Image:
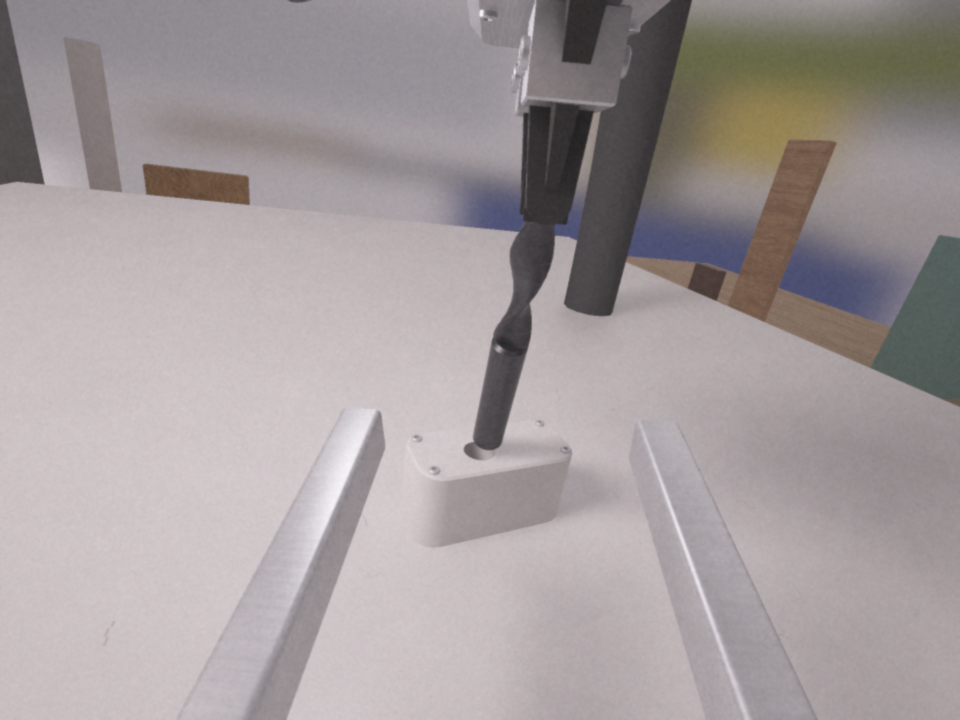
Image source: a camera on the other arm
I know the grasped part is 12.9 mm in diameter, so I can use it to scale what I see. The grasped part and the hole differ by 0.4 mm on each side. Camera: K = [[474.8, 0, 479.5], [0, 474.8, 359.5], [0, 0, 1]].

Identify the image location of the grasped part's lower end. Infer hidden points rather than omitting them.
(487, 439)
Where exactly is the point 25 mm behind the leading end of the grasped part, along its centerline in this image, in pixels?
(496, 401)
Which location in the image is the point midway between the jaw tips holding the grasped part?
(541, 218)
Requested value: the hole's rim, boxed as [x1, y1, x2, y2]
[463, 441, 495, 460]
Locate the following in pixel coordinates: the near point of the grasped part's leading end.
(485, 449)
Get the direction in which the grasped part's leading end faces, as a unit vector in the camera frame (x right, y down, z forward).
[-0.13, 0.71, 0.69]
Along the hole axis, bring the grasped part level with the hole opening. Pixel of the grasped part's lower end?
(485, 450)
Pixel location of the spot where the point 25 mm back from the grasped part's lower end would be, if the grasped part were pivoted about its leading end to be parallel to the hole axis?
(496, 387)
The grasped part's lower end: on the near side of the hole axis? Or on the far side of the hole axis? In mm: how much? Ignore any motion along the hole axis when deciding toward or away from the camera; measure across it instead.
1.2 mm to the far side
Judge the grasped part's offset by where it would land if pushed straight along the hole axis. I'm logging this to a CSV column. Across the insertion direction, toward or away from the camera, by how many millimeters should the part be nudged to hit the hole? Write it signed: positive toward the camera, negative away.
1.2
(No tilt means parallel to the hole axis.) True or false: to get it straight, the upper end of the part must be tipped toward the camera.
False
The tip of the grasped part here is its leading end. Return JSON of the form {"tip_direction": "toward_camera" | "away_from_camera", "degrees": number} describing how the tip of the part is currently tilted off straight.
{"tip_direction": "away_from_camera", "degrees": 21}
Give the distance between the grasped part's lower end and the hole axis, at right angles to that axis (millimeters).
2.8
